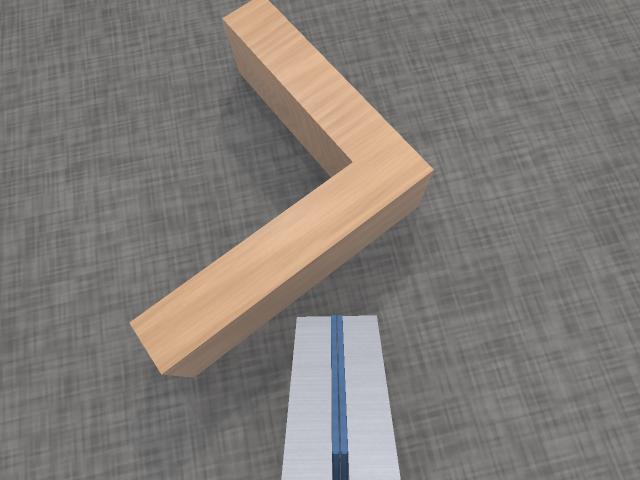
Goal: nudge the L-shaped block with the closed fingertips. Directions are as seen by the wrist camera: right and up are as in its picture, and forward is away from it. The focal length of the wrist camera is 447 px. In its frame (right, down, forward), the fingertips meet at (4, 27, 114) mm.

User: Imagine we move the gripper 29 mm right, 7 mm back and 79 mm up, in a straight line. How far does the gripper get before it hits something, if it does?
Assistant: About 27 mm
